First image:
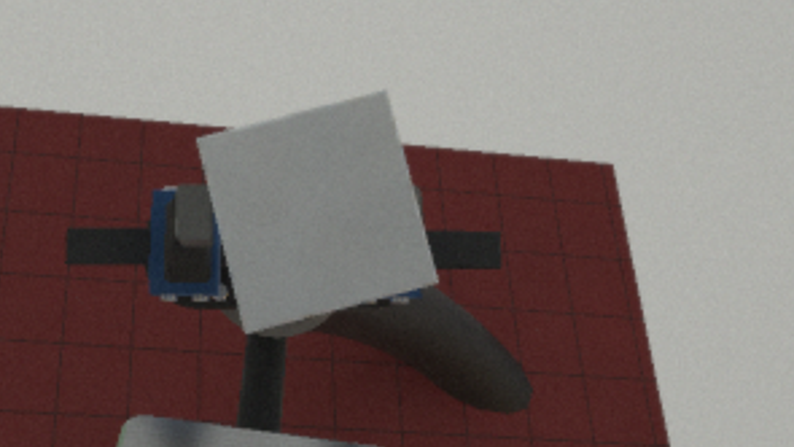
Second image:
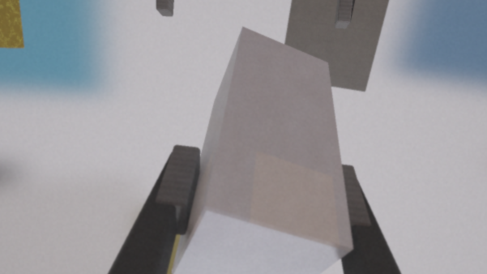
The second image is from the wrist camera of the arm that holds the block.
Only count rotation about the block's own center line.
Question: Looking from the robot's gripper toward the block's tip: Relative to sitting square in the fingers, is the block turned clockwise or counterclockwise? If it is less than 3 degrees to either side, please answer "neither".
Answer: Clockwise

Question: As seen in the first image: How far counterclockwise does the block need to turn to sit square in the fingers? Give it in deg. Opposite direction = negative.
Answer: -14.8

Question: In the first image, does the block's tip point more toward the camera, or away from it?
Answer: Toward
